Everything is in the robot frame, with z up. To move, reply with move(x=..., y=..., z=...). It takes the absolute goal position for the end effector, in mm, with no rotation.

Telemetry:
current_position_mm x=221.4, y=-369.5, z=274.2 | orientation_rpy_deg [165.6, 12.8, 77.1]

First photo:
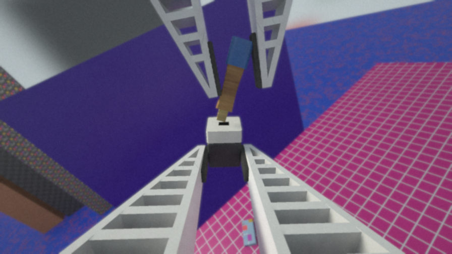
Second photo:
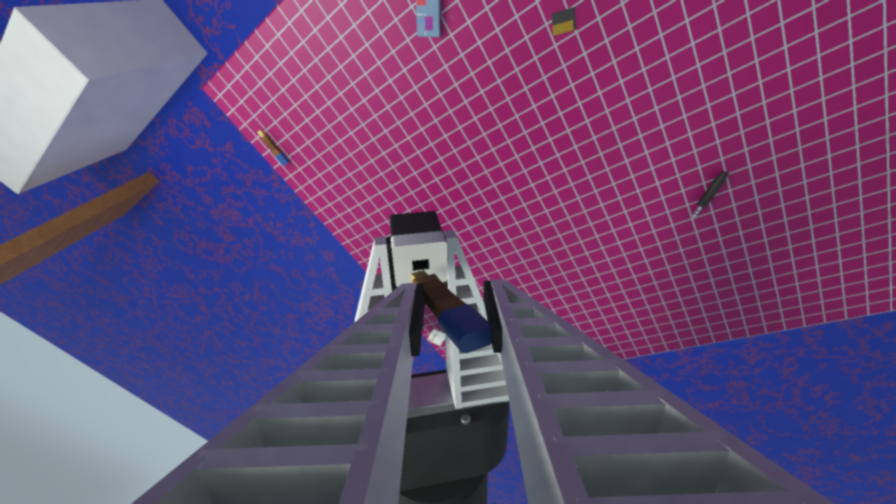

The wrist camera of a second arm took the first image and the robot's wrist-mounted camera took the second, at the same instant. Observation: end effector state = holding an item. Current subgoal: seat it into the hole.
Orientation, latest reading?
[165.6, 12.8, 77.1]
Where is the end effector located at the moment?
x=221.4, y=-369.5, z=274.2
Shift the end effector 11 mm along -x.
move(x=210.4, y=-369.5, z=274.2)
